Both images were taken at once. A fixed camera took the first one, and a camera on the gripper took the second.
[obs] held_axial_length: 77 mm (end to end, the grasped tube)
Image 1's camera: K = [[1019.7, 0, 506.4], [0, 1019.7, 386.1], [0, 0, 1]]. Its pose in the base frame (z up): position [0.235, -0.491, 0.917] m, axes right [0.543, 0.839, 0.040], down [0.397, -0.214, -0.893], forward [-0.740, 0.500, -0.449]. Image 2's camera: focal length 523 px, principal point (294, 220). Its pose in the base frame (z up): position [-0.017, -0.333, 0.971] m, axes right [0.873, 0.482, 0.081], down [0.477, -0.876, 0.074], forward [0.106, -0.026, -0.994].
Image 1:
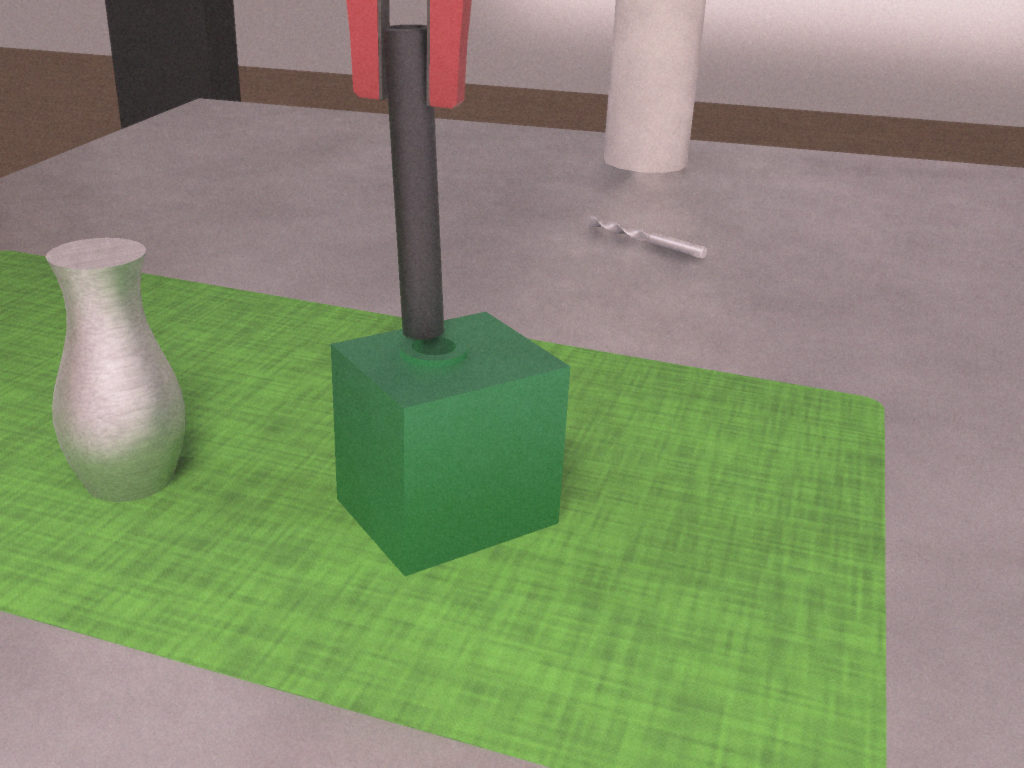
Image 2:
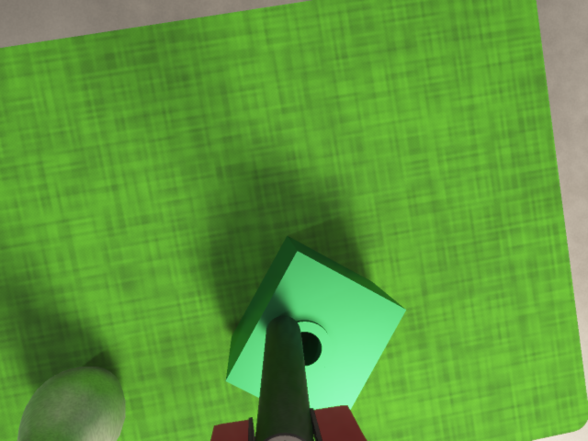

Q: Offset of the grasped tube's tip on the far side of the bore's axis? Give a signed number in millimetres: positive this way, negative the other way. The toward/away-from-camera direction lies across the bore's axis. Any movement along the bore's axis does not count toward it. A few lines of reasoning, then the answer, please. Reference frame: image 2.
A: Image 2: tip at (283, 332), bore at (304, 349)
Image 1: tip at (423, 331), bore at (434, 345)
Let g be the gap along the axis, d the offset away from image 2's camera, and s the offset to the right in image 2
s ≈ -5.2 mm
In image 2 it looks -6.8 mm out along the axis: 0.32 g + 0.94 d + 0.04 s = -6.8
In image 1 it looks 3.9 mm out along the axis: 0.91 g - 0.4 d - 0.12 s = 3.9
Solving: g = 0.5 mm, d = -7.2 mm
=> -7.2
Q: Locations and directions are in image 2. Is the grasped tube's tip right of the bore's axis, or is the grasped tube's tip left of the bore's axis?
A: left
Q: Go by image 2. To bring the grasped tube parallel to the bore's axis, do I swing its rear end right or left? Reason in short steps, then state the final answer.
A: Tip at (283, 332)
50 mm back along its center line: (283, 398)
If it were straight, that would be at (296, 396)
The difference has a component of 12.9 px left
At about 4.47 px/mm, that's 12.9 / 4.47 = 2.9 mm
Its rear end leans asin(2.9 / 50) = 3° that way, so its tip points right
=> right
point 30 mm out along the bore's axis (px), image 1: (435, 235)
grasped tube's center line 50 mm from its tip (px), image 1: (413, 143)
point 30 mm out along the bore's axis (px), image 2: (315, 384)
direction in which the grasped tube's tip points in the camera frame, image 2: [-0.02, -0.08, 1.00]
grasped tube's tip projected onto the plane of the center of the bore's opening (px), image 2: (283, 332)
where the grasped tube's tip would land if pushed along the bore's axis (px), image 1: (423, 332)
